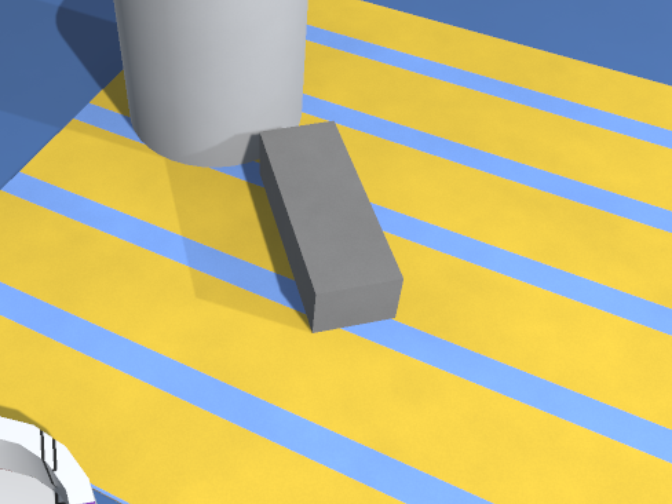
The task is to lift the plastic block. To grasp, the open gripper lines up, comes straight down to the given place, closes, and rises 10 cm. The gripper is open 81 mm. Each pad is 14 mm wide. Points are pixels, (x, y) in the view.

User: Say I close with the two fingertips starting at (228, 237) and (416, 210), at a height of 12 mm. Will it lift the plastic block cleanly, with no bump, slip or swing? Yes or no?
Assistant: Yes
